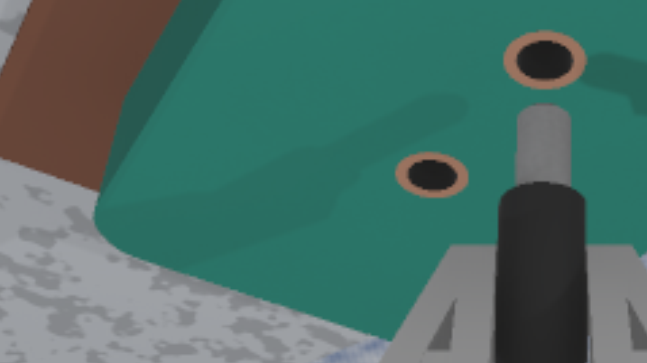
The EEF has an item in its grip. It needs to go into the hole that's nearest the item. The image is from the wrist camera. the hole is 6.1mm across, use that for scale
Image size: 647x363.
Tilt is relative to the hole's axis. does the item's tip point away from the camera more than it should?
no

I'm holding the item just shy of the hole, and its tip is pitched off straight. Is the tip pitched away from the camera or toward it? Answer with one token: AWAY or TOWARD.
TOWARD

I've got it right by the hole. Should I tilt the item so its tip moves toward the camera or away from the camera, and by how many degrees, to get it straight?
Tip away from the camera, 5°
